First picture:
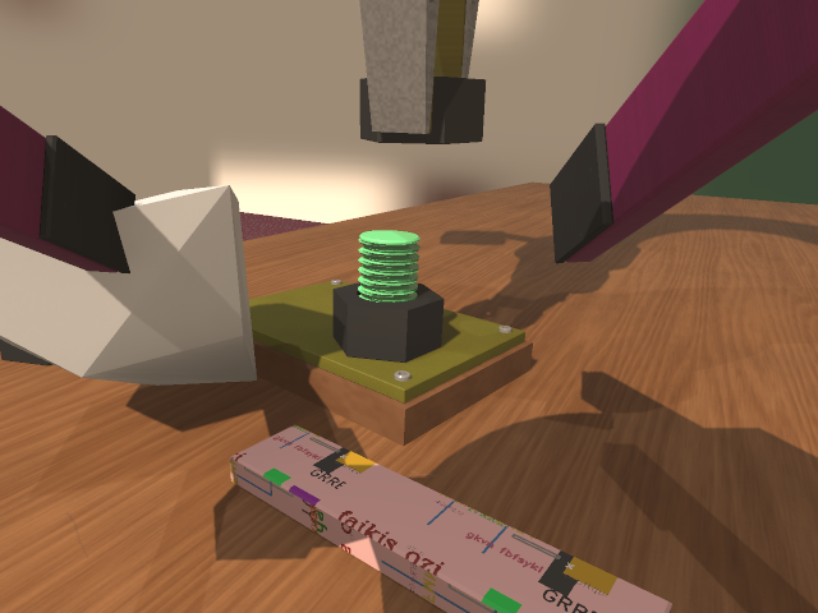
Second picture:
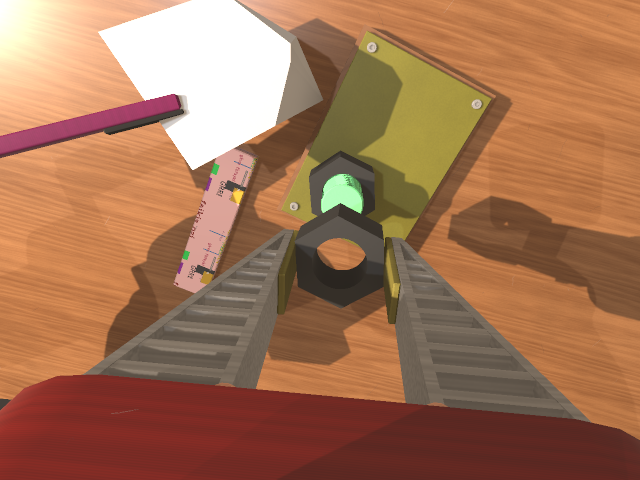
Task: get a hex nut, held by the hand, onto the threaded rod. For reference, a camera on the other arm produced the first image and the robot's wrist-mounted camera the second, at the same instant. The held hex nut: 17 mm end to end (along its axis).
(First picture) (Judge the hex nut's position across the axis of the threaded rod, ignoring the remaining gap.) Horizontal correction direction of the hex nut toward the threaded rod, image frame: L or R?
L
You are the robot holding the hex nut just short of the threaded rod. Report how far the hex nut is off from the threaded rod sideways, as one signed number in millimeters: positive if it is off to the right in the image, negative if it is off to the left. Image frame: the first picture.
+8.1 mm
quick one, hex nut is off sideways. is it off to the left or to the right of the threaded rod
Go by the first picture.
to the right
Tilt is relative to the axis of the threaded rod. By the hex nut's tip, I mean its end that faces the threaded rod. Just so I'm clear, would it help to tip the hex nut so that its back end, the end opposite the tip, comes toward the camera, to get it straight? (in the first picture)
No
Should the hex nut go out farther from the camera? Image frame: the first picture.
Yes
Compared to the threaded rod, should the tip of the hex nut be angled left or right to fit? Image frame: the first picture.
Left.
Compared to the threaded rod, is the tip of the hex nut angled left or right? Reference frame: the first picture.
Right.
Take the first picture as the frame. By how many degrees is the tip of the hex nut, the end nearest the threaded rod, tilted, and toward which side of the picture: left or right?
2° to the right
